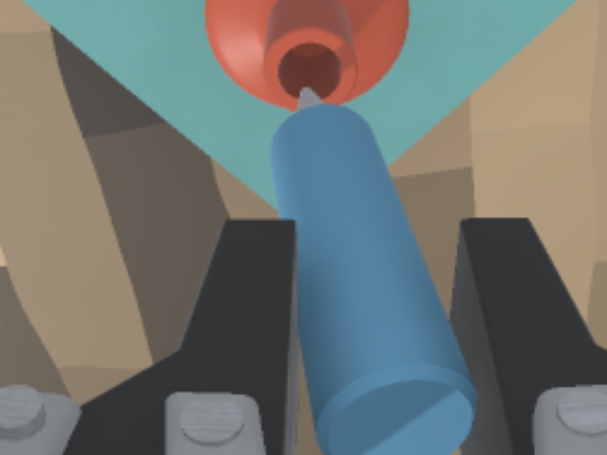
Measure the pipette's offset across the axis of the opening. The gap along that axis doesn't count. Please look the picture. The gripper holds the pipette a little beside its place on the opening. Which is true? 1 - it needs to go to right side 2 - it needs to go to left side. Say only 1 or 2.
1

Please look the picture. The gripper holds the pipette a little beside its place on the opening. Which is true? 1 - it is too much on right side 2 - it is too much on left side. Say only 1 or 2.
2

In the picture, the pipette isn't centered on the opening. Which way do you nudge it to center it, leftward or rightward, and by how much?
Rightward, 0.8 mm

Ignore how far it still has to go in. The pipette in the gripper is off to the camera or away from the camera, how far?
Away from the camera, 3.4 mm.

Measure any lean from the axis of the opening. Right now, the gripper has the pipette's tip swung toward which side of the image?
Left

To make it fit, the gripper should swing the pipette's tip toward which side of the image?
Right

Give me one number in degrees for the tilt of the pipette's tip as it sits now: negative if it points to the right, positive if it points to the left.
+6°
